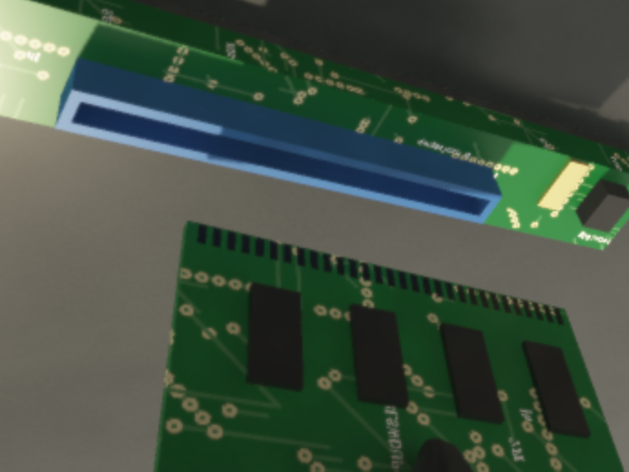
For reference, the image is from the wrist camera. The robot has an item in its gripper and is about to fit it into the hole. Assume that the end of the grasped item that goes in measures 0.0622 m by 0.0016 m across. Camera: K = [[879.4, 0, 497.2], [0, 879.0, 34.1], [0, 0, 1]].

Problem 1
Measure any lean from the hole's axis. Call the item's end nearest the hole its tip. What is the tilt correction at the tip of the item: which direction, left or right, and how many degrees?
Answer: Left, 4°

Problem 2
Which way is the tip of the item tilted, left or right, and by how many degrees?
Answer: Right, 4 degrees

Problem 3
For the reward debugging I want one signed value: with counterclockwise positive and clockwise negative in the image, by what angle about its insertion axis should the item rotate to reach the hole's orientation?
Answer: -2°

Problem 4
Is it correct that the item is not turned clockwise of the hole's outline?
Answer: Yes

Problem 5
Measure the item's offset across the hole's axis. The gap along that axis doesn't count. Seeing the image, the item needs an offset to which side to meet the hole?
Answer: The left

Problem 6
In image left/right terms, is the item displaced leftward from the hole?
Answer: No

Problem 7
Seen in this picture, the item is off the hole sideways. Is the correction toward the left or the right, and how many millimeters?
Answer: Toward the left, 9.2 mm

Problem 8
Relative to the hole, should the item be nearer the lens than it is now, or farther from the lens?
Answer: Nearer

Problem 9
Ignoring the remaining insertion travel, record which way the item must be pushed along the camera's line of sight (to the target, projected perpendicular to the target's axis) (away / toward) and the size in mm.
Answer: Toward, 15.3 mm

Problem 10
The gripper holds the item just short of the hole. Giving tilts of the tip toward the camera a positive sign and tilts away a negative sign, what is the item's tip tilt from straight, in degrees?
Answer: -5°
